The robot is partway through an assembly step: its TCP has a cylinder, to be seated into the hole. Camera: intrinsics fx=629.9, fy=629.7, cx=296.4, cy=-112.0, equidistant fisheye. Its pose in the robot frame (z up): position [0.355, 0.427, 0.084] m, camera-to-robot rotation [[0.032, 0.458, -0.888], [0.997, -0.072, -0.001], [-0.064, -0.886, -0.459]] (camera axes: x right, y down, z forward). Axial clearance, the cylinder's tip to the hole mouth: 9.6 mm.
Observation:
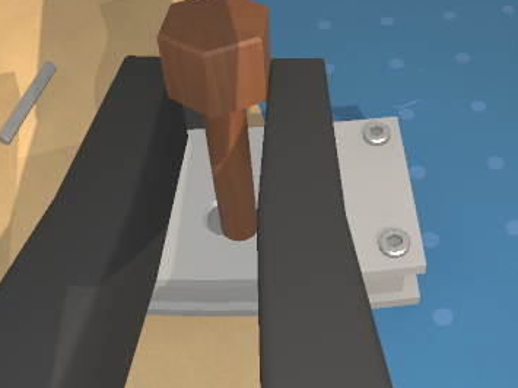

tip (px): [239, 226]
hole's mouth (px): [225, 216]
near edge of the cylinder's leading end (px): [243, 240]
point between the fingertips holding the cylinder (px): [226, 102]
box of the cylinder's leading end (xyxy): [221, 213, 258, 241]
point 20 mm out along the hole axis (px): [209, 159]
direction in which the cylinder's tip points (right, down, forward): [0.02, 0.93, 0.37]
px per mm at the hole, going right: 4.8
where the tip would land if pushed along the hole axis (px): [246, 251]
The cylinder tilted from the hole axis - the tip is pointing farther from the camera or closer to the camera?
closer
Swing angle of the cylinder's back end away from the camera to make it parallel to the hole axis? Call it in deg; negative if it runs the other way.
-4.8
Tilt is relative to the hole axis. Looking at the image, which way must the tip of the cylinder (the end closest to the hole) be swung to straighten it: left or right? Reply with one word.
right
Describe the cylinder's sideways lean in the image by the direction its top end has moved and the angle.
Right, 3.7°
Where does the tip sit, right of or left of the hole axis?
right
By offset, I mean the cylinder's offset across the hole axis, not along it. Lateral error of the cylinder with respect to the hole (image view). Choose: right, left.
Right
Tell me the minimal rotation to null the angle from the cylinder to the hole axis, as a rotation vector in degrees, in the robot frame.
[2, 6, 0]
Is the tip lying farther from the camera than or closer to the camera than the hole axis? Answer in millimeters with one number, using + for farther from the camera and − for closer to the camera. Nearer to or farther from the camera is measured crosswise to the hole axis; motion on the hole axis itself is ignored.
-9.6
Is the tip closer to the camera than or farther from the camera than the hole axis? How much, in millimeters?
closer, 9.6 mm
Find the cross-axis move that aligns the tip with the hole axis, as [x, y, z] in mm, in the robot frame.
[-8.8, -4.5, 0.0]
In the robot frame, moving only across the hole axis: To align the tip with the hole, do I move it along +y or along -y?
-y
